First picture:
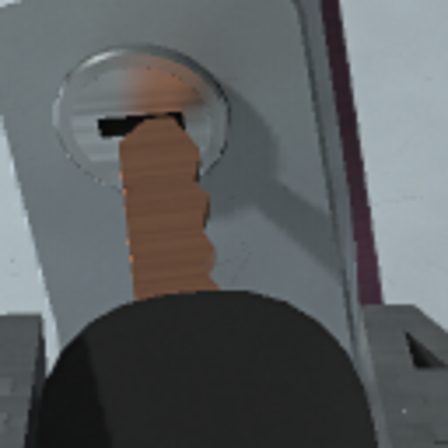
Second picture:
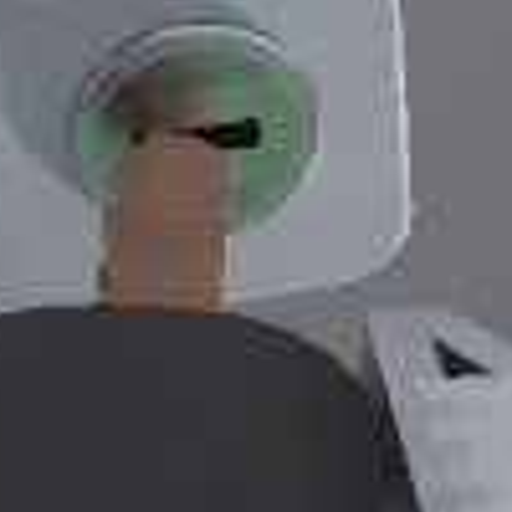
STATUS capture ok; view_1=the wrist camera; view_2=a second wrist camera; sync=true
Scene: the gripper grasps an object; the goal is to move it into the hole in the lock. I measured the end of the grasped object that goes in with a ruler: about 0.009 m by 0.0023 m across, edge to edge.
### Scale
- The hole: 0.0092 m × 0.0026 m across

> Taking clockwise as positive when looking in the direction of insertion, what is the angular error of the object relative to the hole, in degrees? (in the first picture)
7°

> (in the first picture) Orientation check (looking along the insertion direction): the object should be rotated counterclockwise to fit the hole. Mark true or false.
True

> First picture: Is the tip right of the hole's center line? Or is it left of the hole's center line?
right

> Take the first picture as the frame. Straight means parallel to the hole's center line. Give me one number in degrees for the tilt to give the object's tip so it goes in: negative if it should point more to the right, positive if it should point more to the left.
-10°

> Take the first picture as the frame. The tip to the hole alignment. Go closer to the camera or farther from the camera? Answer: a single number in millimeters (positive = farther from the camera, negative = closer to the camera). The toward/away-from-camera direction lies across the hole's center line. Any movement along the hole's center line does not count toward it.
+0.5

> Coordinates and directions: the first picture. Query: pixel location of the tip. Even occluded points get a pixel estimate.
(159, 126)

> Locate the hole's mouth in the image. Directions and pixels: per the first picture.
(141, 124)

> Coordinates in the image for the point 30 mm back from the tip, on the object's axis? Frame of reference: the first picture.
(195, 376)

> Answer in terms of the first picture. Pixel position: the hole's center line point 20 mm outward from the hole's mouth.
(122, 270)

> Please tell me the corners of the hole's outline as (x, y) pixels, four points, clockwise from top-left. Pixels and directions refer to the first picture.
(96, 118), (182, 111), (186, 130), (101, 137)

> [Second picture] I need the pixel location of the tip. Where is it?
(171, 148)

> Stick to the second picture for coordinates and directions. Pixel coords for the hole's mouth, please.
(197, 141)

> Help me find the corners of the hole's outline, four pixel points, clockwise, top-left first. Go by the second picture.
(132, 136), (258, 116), (261, 146), (137, 165)

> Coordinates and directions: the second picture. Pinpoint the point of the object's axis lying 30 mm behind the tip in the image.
(133, 398)

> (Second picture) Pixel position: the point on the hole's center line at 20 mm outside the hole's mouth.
(236, 304)

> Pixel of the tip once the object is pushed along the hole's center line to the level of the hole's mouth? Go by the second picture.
(171, 145)

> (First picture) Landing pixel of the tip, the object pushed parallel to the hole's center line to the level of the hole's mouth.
(159, 123)

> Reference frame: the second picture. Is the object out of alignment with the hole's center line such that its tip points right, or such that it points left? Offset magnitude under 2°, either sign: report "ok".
right
